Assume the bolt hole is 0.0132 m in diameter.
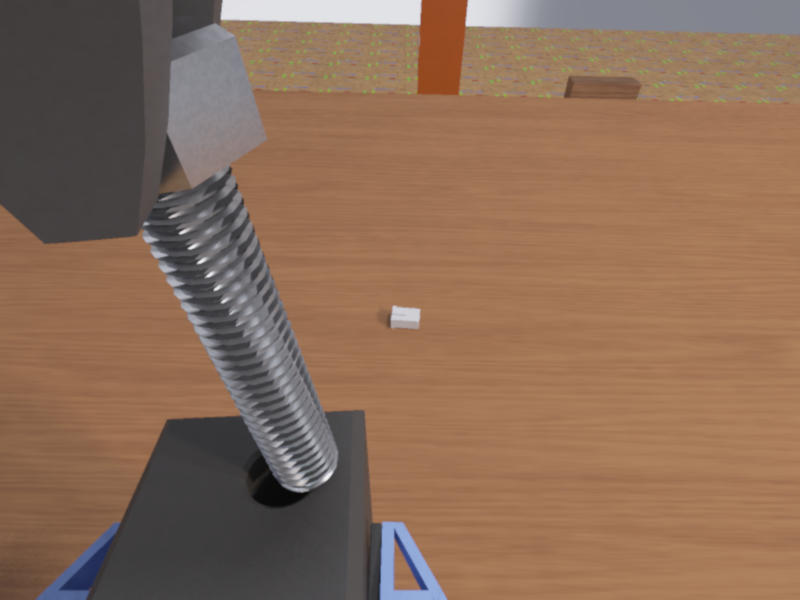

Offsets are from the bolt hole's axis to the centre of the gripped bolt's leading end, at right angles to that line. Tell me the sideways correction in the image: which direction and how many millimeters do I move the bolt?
Left, 4.6 mm

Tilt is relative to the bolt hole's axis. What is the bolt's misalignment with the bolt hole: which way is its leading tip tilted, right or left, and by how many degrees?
Right, 8 degrees

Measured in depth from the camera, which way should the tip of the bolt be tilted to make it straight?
Toward the camera

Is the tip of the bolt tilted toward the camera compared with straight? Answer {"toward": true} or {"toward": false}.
{"toward": false}
